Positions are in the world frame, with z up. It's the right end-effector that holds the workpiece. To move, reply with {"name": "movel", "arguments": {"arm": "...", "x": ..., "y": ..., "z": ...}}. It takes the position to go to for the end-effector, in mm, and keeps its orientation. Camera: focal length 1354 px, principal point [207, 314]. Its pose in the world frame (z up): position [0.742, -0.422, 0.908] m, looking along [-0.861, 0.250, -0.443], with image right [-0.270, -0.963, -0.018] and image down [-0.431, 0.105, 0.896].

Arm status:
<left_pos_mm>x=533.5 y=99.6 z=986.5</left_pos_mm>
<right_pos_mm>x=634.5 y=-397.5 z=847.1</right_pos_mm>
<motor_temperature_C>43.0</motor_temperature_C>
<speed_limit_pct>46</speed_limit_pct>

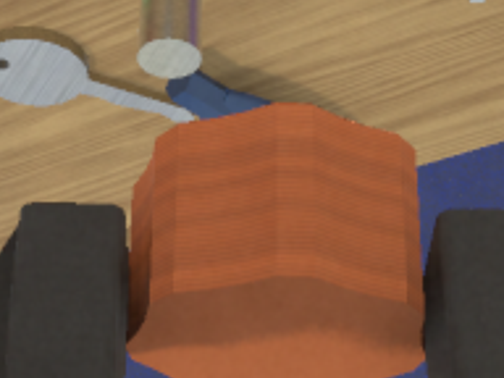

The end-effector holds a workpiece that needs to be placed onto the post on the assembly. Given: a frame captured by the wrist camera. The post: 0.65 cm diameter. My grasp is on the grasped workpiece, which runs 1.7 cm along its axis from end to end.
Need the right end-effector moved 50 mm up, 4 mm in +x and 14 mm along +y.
{"name": "movel", "arguments": {"arm": "right", "x": 638.5, "y": -383.5, "z": 897.1}}
